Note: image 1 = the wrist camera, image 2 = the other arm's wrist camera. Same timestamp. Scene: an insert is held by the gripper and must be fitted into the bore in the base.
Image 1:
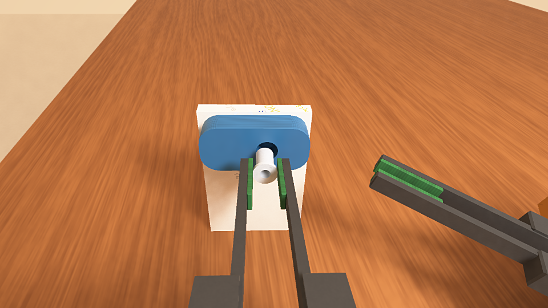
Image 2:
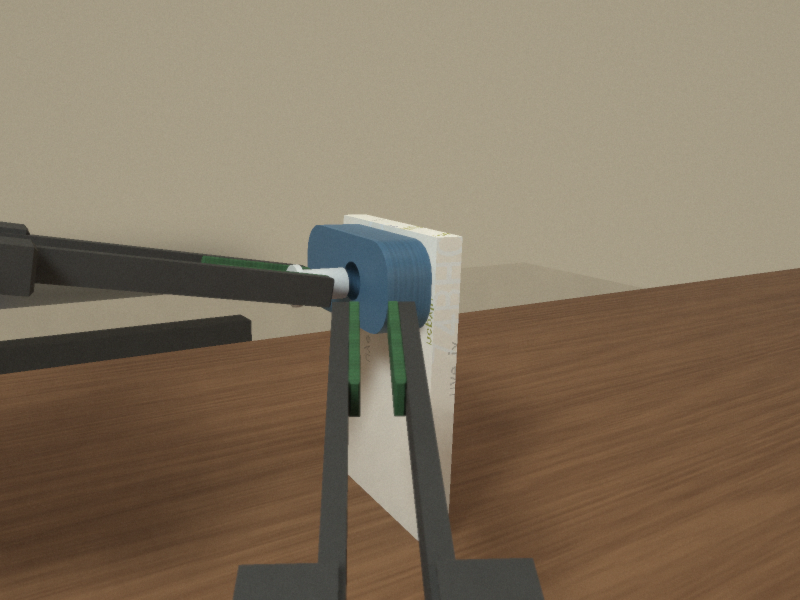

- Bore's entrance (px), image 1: [266, 151]
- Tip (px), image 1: [264, 154]
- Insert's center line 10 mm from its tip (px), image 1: [264, 165]
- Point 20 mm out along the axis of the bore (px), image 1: [267, 173]
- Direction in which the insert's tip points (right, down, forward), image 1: [-0.05, -0.59, 0.80]
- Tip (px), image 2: [342, 282]
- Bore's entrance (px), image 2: [351, 280]
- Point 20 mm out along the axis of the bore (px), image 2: [293, 284]
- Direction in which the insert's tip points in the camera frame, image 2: [0.88, -0.07, 0.48]
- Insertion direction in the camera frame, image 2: [0.88, -0.07, 0.48]
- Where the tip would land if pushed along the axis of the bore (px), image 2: [349, 282]
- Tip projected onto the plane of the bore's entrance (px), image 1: [264, 152]
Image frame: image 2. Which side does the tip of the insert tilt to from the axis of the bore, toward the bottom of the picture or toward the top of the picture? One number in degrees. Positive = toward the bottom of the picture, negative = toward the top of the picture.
0
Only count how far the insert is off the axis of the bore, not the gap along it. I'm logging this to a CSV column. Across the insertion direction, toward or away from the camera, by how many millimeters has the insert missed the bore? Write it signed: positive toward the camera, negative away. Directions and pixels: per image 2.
-2
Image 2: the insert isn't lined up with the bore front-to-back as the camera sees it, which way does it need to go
forward, toward the camera
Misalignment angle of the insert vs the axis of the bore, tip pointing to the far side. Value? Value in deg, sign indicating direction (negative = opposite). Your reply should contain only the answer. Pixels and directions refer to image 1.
0
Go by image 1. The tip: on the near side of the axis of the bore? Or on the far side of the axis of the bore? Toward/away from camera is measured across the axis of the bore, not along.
Far side
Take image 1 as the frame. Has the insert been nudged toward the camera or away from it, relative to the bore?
Away from it
